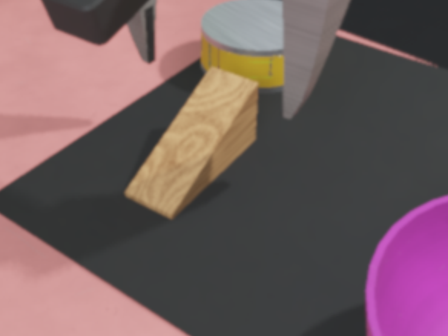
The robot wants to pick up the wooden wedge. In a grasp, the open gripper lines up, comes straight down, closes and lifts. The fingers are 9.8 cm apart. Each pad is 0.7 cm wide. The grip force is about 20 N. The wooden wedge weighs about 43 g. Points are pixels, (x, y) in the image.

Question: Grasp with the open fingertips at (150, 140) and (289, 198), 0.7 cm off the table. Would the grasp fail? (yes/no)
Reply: no
